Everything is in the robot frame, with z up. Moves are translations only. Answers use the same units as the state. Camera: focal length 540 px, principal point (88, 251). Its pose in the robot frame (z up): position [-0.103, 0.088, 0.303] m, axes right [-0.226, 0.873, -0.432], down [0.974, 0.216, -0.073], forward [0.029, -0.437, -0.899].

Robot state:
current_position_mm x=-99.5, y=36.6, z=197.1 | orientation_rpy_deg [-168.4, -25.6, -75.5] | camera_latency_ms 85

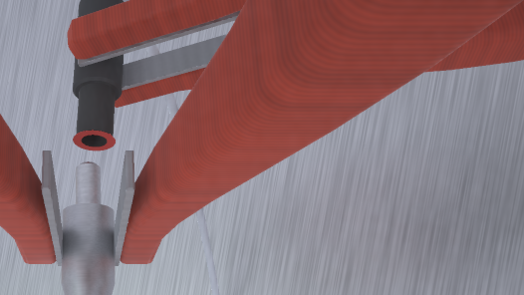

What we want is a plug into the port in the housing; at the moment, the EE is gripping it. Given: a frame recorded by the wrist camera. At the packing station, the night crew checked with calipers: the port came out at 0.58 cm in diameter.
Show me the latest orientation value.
[-168.4, -25.6, -75.5]
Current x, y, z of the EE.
x=-99.5, y=36.6, z=197.1
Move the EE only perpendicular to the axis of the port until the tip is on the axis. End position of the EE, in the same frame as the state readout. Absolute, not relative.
x=-99.8, y=37.7, z=197.1
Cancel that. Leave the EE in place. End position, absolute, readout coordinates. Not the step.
x=-99.5, y=36.6, z=197.1
